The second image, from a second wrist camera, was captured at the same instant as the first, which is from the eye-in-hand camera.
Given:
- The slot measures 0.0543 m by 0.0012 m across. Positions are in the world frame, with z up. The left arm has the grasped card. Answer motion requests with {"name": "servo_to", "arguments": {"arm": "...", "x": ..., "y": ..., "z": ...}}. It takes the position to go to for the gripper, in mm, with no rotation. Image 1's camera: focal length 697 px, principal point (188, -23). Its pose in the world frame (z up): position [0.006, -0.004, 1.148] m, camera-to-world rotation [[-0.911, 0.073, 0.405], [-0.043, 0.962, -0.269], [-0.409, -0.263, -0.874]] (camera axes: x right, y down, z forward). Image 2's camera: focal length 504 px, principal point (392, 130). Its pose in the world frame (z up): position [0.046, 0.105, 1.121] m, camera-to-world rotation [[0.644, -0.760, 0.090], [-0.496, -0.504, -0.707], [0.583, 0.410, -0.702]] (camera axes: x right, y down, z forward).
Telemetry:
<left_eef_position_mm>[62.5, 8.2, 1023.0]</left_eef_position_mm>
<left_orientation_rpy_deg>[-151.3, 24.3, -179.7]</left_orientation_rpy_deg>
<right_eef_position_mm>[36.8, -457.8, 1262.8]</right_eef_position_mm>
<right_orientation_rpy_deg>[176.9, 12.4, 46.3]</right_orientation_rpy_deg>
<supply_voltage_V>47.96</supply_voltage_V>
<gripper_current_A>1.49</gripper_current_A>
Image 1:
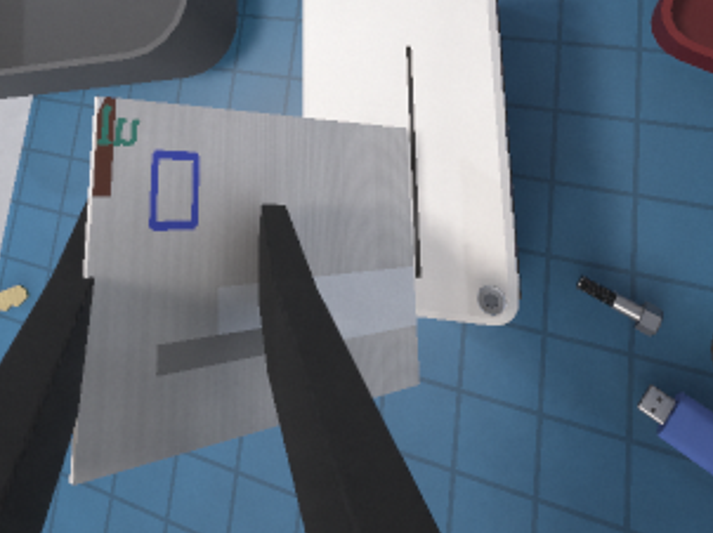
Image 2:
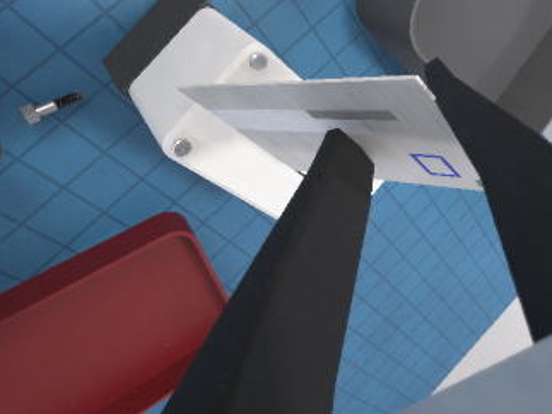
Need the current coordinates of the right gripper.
[36.8, -457.8, 1262.8]

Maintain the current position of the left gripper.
{"name": "servo_to", "arguments": {"arm": "left", "x": 62.5, "y": 8.2, "z": 1023.0}}

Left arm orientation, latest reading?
[-151.3, 24.3, -179.7]
